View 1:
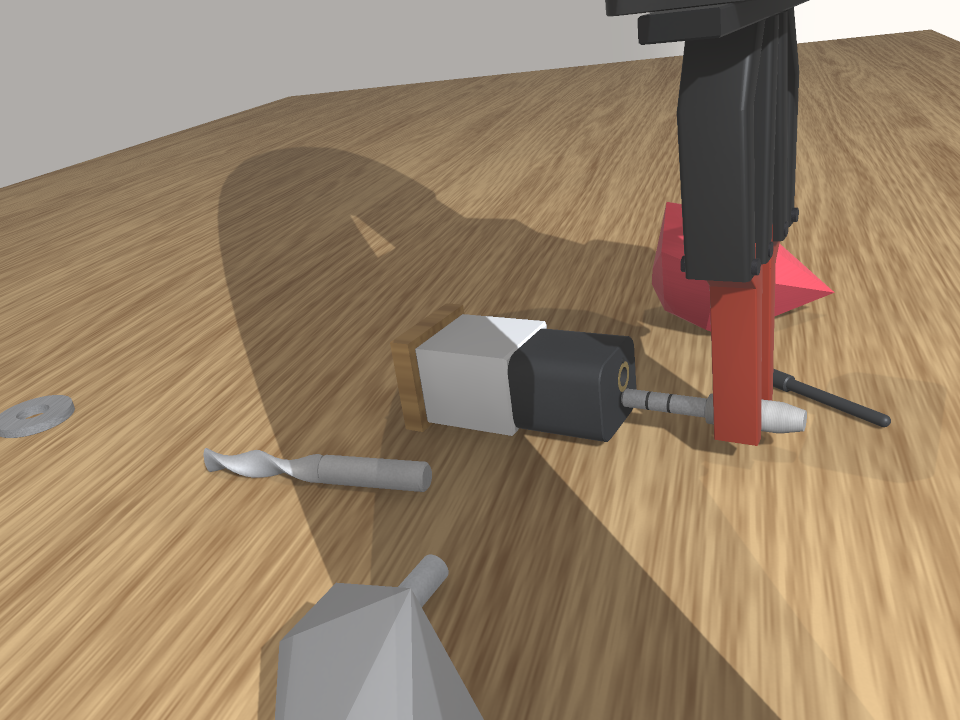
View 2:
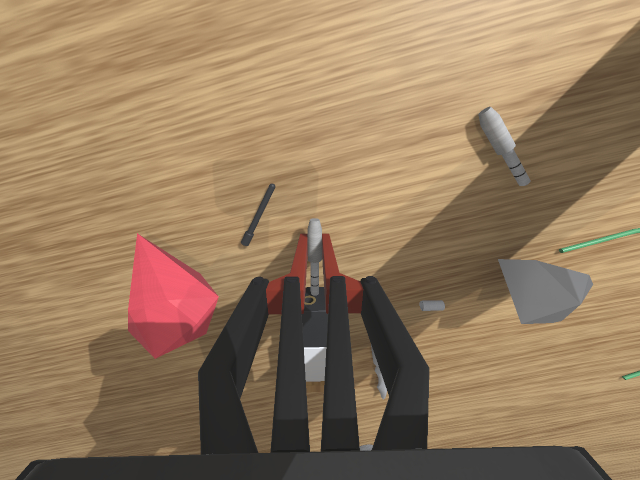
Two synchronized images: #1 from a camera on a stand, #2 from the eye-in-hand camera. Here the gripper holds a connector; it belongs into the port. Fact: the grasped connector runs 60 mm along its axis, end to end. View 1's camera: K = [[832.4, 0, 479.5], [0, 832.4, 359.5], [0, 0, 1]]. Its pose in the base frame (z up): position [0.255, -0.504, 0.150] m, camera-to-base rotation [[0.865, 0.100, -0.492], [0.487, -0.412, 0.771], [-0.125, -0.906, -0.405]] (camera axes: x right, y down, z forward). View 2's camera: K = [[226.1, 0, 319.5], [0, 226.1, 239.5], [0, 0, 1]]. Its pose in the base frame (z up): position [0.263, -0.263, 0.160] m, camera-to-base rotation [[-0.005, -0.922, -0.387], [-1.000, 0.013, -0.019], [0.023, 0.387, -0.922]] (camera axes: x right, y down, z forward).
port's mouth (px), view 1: [623, 376]
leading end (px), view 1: [623, 397]
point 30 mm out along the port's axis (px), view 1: [709, 386]
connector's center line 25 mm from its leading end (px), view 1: [694, 406]
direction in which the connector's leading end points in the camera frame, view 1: [-0.86, -0.10, 0.50]
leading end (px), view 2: [314, 294]
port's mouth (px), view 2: [308, 300]
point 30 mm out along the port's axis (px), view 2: [307, 264]
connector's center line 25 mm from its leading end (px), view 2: [314, 265]
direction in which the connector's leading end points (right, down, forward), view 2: [-0.01, 0.92, 0.39]
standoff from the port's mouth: 1 mm
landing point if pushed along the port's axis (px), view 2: [314, 295]
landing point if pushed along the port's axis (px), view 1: [619, 396]
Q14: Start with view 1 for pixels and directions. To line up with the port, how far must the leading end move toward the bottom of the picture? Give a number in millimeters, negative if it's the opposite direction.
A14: -7
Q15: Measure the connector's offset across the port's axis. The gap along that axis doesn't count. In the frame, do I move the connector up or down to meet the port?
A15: up
